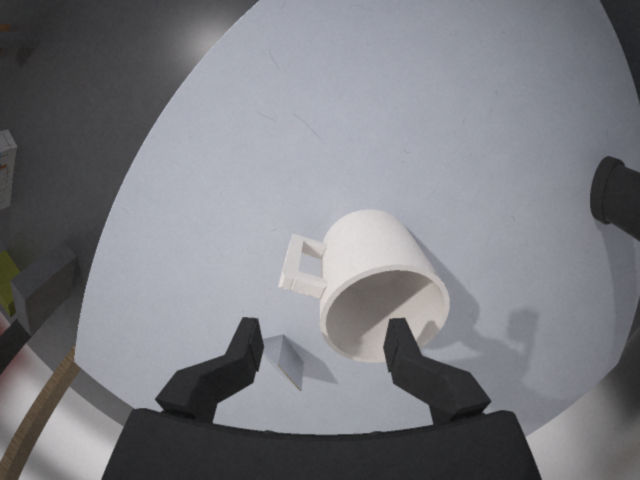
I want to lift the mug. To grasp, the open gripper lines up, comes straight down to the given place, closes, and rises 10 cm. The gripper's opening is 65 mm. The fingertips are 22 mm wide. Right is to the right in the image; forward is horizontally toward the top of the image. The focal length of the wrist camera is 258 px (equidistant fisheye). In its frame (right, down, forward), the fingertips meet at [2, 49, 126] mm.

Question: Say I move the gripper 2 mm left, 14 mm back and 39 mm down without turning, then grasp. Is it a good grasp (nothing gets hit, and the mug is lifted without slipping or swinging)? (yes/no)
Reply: yes

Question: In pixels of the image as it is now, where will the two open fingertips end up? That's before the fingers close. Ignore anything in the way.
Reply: [272, 306] and [369, 307]

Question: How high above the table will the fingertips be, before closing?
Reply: 70 mm

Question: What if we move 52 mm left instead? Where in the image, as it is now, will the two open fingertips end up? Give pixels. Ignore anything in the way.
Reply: [177, 324] and [286, 334]

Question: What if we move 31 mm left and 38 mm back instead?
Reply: [223, 369] and [325, 376]
